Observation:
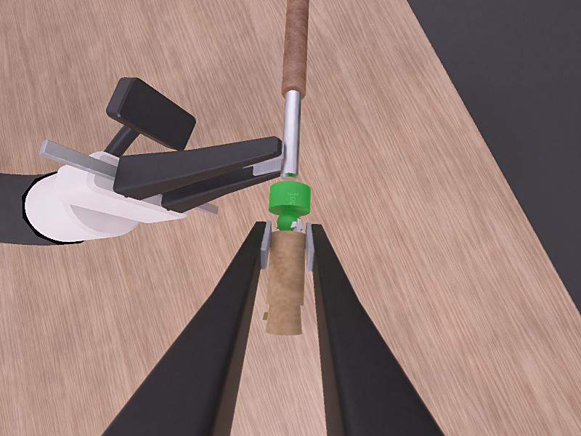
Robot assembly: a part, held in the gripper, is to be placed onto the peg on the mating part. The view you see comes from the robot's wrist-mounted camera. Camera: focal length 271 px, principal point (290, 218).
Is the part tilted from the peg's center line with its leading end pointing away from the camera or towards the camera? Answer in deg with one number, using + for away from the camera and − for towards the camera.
0

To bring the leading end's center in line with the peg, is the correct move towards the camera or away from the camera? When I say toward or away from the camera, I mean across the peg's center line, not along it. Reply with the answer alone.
away

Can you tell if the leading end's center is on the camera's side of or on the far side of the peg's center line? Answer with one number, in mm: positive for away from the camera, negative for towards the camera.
-3.5
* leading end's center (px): (290, 188)
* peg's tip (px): (289, 179)
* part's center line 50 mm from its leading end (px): (285, 289)
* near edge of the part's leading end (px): (290, 180)
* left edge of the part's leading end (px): (270, 187)
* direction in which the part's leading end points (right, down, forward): [0.04, -0.96, 0.26]
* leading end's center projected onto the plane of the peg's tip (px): (291, 176)
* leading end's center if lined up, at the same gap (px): (288, 191)
